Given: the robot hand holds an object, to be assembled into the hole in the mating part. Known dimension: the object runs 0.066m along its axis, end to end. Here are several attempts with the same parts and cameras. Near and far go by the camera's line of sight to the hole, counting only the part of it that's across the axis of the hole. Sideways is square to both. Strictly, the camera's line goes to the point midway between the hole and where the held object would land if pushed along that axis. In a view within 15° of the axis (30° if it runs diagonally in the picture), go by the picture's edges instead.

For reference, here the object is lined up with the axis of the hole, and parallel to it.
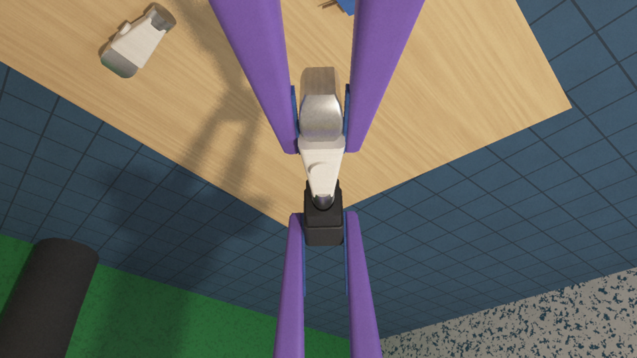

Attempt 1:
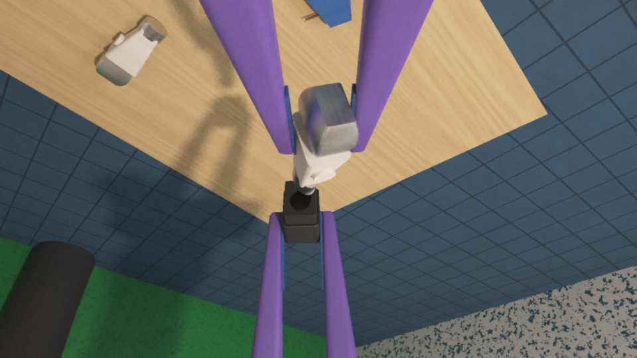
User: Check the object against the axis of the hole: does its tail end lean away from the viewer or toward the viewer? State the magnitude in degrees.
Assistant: 19° toward
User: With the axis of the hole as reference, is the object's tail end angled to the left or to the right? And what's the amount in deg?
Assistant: 11° right
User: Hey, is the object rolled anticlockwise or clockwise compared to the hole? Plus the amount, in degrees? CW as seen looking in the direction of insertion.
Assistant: 19° anticlockwise

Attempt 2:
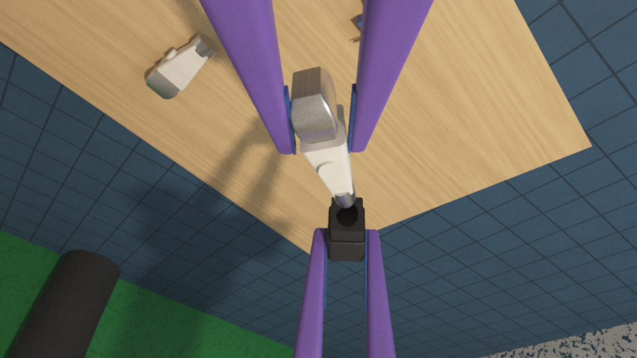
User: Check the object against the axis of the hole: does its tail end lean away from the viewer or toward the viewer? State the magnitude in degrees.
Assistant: 5° toward
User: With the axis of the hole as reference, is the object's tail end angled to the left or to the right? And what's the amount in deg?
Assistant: 14° left
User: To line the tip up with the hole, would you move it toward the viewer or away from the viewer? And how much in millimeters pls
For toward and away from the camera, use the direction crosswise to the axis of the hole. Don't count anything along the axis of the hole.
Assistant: 2.4 mm away
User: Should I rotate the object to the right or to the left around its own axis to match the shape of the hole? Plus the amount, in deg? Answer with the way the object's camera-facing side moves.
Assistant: 2° left

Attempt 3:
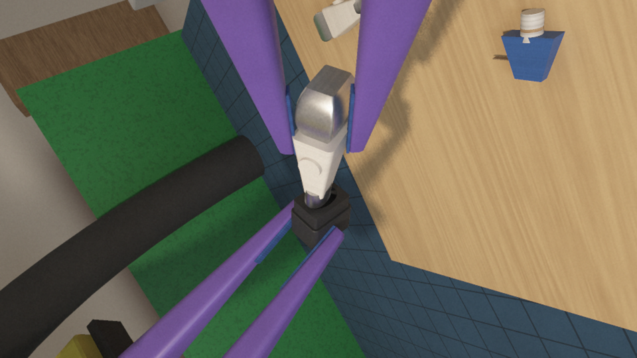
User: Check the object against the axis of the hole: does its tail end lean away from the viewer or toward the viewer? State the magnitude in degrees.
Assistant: 2° toward
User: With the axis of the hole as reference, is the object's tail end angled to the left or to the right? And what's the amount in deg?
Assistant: 2° right
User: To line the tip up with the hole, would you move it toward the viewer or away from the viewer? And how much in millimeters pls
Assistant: 1.0 mm away
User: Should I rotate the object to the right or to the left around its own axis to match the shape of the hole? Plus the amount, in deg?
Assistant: 22° left

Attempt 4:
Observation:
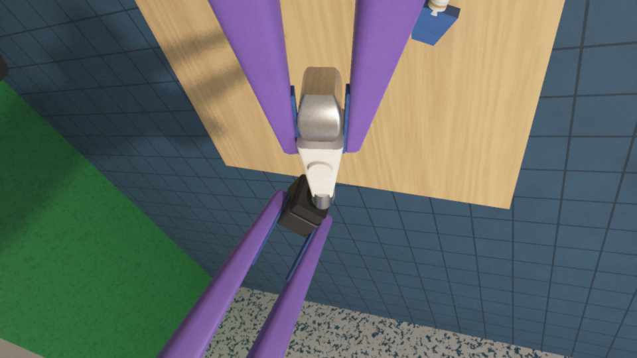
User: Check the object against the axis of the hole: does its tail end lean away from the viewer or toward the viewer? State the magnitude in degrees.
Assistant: 11° toward
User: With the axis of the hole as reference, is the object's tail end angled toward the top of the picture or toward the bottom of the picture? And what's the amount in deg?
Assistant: 29° up
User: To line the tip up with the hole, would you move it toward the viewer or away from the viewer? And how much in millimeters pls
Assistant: 5.5 mm away
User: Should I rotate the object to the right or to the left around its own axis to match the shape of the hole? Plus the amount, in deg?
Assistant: 11° left

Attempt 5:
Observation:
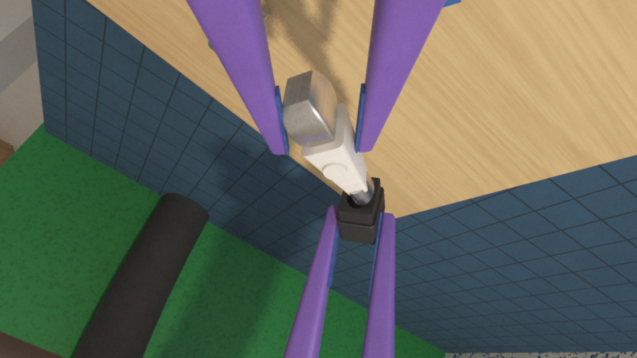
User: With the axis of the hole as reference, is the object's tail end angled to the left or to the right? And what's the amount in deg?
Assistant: 17° left
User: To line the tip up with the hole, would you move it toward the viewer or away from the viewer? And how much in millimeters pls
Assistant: 0.9 mm away
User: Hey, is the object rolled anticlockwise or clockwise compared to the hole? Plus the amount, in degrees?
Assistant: 11° anticlockwise

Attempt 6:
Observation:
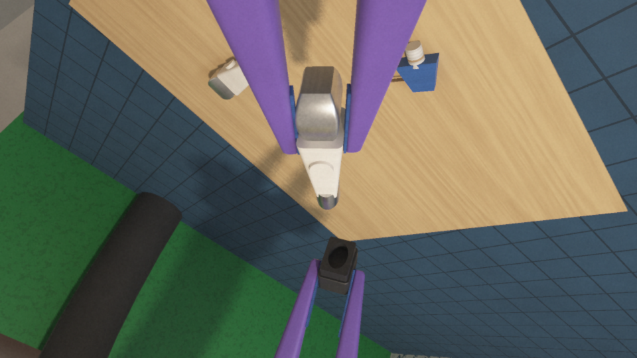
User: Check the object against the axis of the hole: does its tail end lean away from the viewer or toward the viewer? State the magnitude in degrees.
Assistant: 3° away
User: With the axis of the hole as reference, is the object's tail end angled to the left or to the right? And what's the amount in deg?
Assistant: 2° left
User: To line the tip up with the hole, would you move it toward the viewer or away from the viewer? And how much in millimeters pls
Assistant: 0.1 mm away
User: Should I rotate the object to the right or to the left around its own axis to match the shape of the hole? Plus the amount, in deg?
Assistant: 11° left

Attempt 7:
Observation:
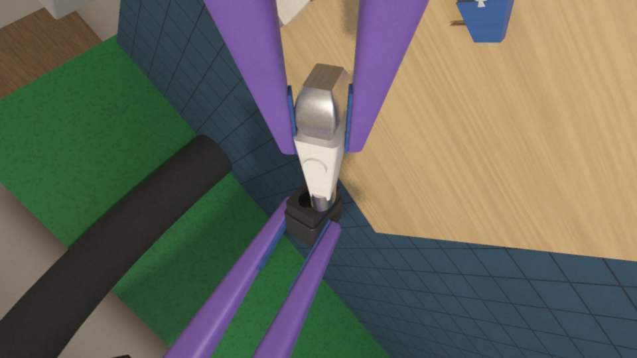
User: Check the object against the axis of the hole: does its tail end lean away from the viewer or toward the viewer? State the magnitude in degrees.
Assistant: 4° away
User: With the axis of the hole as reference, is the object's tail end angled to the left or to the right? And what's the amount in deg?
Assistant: 1° right
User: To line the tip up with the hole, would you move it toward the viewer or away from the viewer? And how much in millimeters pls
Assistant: 3.3 mm away
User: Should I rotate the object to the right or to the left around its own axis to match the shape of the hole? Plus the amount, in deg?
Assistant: 18° left
